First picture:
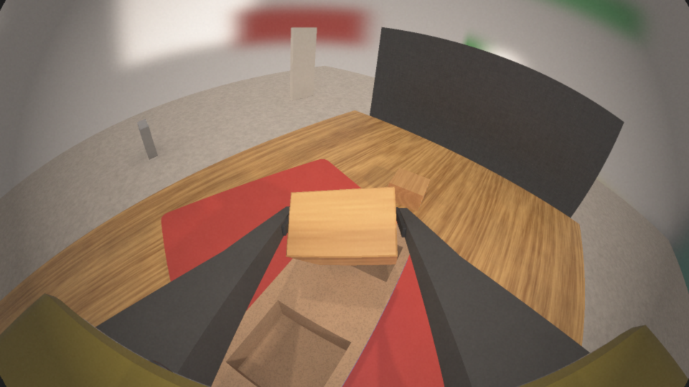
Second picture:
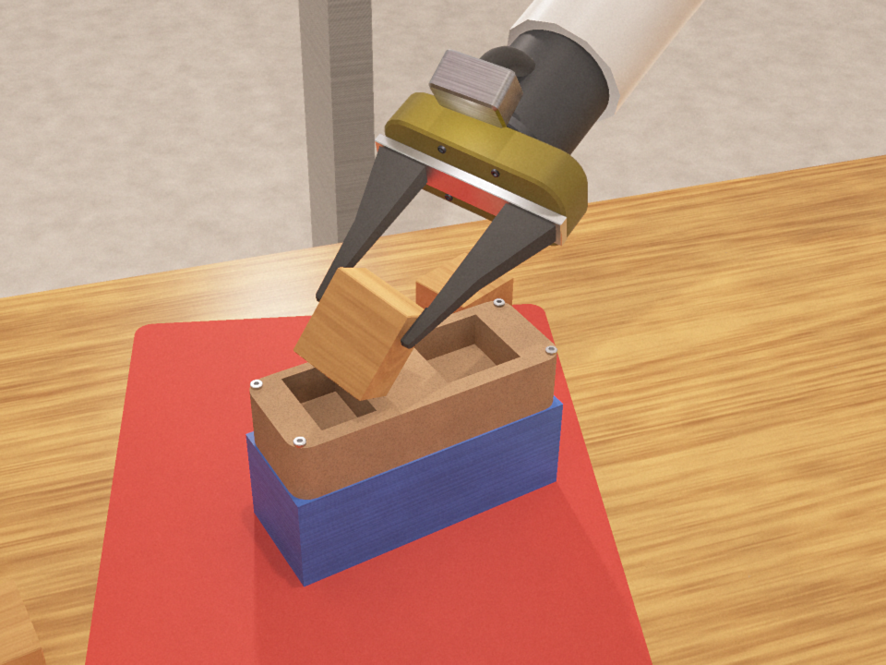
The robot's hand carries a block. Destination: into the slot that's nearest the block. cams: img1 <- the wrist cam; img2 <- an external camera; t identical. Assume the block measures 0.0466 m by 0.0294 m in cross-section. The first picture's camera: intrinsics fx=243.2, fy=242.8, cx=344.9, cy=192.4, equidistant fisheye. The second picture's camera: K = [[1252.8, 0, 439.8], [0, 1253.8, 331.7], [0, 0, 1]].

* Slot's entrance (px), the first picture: [361, 248]
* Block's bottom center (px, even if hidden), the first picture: [357, 241]
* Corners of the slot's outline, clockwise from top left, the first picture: [341, 220], [403, 247], [386, 282], [317, 249]
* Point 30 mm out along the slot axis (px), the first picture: [368, 217]
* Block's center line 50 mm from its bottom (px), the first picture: [340, 223]
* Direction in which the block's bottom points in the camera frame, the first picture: [0.19, 0.35, 0.92]
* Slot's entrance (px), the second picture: [328, 394]
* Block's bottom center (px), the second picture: [339, 374]
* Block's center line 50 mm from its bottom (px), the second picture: [384, 293]
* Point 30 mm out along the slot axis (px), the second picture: [325, 349]
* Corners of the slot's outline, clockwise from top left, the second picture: [281, 378], [334, 360], [376, 410], [321, 430]
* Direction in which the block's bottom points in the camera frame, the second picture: [-0.49, 0.84, 0.26]
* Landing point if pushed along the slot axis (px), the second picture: [340, 392]
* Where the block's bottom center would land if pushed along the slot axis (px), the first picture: [354, 253]

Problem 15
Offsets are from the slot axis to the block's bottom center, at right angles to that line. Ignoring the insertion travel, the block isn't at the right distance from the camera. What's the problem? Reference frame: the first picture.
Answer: It's too close to the camera.

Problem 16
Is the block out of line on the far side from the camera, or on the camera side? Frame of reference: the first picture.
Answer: On the camera side, 5.4 mm.

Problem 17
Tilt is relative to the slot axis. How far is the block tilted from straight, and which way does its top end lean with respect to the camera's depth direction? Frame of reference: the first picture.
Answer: 33 degrees, top end toward the camera

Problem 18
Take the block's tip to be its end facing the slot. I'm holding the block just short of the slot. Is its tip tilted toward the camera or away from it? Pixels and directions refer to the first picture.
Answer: Away from the camera.

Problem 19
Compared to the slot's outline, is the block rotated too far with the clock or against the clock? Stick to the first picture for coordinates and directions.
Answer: against

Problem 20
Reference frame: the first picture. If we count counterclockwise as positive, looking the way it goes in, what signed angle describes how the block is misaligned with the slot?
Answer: 26°

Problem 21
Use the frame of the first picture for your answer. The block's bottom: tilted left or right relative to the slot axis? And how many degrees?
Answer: Right, 9°

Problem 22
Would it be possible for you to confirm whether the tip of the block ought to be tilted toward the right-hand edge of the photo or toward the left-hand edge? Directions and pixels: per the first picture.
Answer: It ought to be tilted toward the left-hand edge.
